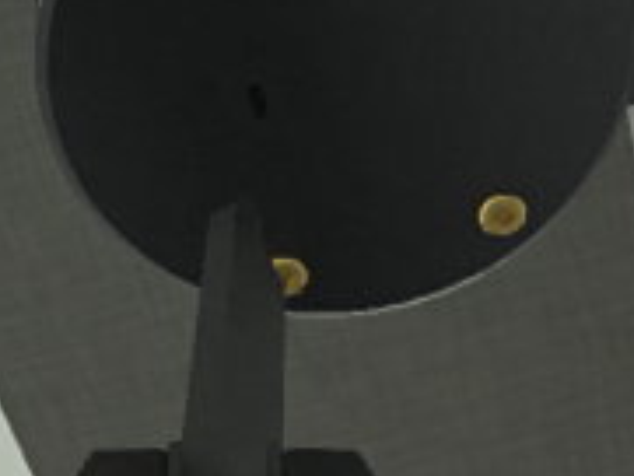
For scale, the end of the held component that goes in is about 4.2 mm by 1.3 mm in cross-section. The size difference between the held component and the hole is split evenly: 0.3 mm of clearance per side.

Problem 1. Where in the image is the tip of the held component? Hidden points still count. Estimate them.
(250, 209)

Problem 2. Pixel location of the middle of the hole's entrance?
(257, 100)

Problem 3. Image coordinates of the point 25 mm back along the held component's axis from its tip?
(245, 291)

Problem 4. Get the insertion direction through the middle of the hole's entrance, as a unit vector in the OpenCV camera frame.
[-0.04, -0.57, 0.82]

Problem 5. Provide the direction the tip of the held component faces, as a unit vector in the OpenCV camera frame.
[0.04, -0.39, 0.92]

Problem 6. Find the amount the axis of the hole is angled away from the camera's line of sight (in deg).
28

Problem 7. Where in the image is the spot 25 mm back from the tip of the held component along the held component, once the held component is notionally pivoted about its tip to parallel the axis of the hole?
(265, 339)

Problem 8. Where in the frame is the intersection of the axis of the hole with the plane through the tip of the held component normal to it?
(271, 204)

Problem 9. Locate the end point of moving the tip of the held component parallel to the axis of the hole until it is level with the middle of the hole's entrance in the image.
(238, 105)

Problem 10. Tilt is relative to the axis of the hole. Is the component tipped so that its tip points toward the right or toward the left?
Its tip points toward the right.

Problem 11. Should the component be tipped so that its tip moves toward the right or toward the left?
Its tip should move toward the left.

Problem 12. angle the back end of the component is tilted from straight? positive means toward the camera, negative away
+13°

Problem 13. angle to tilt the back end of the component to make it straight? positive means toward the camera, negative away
-13°

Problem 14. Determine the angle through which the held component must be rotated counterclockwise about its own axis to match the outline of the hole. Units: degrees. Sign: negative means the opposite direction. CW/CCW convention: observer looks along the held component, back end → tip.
-12
